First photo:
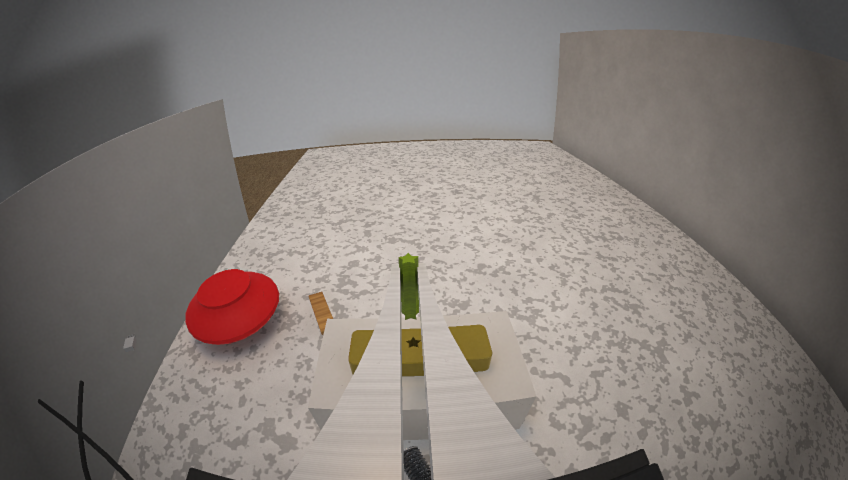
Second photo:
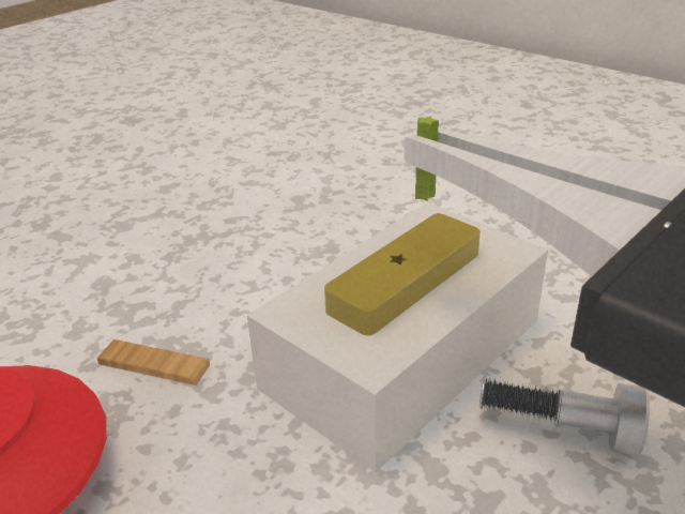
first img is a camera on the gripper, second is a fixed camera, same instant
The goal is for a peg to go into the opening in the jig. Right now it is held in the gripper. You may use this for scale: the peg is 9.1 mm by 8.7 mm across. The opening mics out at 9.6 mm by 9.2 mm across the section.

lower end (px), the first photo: (410, 314)
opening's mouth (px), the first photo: (413, 342)
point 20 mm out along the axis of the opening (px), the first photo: (412, 320)
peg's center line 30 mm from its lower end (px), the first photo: (408, 268)
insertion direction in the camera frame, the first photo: [0.03, 0.86, 0.50]
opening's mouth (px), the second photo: (397, 258)
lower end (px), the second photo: (424, 196)
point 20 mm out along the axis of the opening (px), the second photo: (398, 223)
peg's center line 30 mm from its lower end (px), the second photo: (426, 132)
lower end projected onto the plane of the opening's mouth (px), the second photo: (421, 271)
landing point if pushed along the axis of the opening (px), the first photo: (412, 360)

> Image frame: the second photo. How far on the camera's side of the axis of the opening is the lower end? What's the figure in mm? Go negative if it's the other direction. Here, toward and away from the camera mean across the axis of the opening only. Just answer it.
9.9

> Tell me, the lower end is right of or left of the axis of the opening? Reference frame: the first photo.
left
